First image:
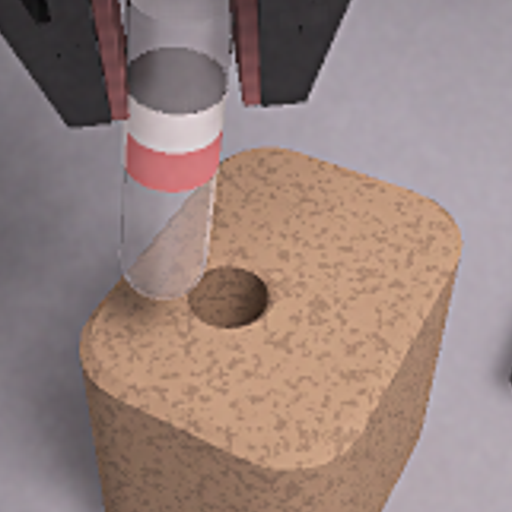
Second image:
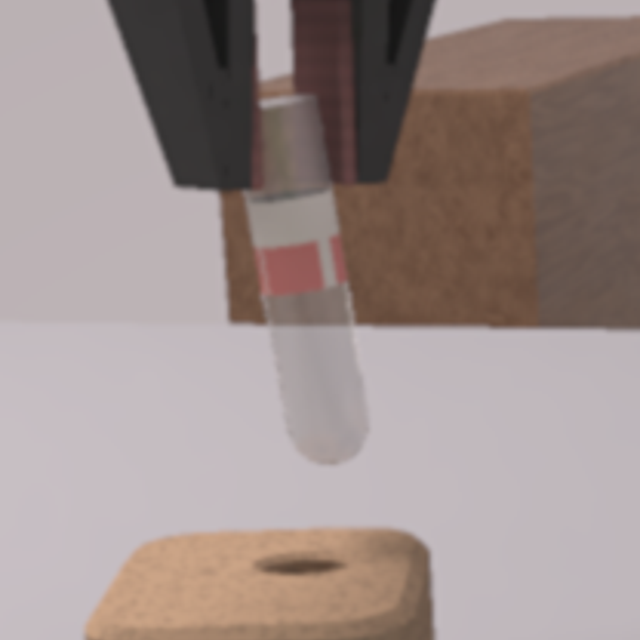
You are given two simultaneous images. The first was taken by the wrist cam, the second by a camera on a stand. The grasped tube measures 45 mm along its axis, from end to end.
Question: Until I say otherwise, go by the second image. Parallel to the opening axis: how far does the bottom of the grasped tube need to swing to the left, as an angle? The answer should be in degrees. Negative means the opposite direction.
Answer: 6

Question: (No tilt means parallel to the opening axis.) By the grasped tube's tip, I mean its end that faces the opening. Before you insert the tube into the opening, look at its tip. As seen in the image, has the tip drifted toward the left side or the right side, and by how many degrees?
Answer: The right side, 6 degrees

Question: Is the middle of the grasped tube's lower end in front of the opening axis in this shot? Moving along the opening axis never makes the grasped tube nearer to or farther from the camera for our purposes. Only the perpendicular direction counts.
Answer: no

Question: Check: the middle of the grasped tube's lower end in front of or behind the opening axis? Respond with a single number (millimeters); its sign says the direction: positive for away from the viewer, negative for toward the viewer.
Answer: 10.3

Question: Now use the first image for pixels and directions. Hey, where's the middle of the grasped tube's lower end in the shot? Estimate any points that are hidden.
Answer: (161, 283)

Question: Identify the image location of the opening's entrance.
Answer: (228, 292)

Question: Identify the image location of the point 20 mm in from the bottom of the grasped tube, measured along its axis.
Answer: (169, 172)

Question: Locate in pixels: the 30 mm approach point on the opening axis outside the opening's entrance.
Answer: (227, 123)

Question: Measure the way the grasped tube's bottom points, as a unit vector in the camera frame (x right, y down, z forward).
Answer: [-0.03, 0.67, 0.74]

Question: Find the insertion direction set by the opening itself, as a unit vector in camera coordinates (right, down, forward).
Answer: [0.06, 0.71, 0.70]

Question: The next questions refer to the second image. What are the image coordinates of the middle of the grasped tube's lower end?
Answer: (334, 462)

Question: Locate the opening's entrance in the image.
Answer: (304, 562)

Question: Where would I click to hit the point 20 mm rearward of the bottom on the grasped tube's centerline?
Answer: (307, 305)

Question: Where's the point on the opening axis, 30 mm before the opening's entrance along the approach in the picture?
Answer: (287, 321)

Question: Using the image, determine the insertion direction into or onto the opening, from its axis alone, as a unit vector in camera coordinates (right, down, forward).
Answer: [0.04, 0.92, 0.38]

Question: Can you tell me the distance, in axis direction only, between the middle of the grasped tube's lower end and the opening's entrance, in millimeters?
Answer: 10.3

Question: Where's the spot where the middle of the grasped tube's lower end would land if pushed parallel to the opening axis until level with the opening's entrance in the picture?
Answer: (339, 542)

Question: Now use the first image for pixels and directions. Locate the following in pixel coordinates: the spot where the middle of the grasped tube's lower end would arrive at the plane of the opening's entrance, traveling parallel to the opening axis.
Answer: (165, 335)

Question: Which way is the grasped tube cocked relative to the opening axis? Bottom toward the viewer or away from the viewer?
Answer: away

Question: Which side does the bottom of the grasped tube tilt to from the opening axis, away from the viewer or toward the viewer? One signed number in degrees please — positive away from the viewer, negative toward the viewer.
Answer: 3
